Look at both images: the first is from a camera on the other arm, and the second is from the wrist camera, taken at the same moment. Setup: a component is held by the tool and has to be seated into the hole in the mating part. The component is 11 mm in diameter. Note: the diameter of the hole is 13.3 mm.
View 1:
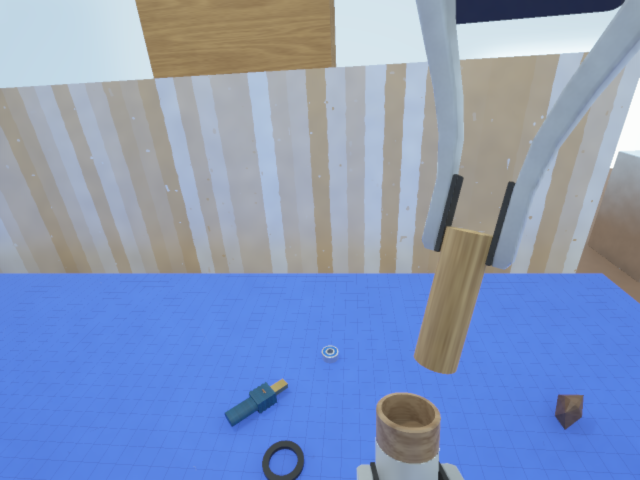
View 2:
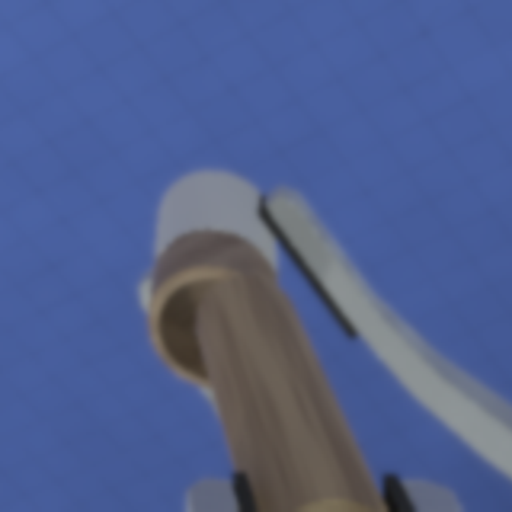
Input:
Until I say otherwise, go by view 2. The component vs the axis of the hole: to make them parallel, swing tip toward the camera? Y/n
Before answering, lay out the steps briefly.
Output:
Tip at (246, 324)
20 mm back along its center line: (289, 442)
If it were straight, that would be at (251, 462)
The difference has a component of 21.3 px toward the camera
At about 10.05 px/mm, that's 21.3 / 10.05 = 2.1 mm
Its tail end leans asin(2.1 / 20) = 6° that way, so its tip points away from the camera
So: yes
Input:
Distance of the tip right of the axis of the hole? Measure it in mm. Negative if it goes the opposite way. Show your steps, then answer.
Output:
Tip at (246, 324), hole at (214, 330)
Gap along the axis ≈ 10.6 mm
Pushed straight in, it lands at (244, 268)
Its miss has a component of 31.2 px right
Scale that way ≈ 8.64 px/mm
Offset = 31.2 / 8.64 = 3.6 mm
So: +3.6
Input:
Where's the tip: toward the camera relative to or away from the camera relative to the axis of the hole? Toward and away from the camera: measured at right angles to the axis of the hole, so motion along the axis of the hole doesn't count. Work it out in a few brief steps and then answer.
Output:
View 2: tip at (246, 324), hole at (214, 330)
View 1: tip at (434, 362), hole at (407, 409)
Let g be the gap along the axis, d the offset away from view 2's camera, and s the offset to the right in view 2
s ≈ 3.6 mm
In view 2 it looks -0.9 mm out along the axis: 0.56 g + 0.83 d - 0.02 s = -0.9
In view 1 it looks 12.3 mm out along the axis: 0.82 g - 0.52 d - 0.21 s = 12.3
Solving: g = 10.7 mm, d = -8.2 mm
So: toward
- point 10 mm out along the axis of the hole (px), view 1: (408, 373)
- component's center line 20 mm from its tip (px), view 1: (454, 290)
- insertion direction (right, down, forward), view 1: [0.02, 0.98, 0.17]
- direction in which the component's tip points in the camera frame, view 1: [-0.18, 0.97, 0.19]
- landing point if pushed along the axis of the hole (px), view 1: (433, 398)
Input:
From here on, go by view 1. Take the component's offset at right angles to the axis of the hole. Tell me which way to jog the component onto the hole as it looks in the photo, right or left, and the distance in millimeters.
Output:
Left, 6.2 millimeters
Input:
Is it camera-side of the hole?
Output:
No.
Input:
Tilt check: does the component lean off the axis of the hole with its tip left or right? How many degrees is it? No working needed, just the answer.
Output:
11 degrees left
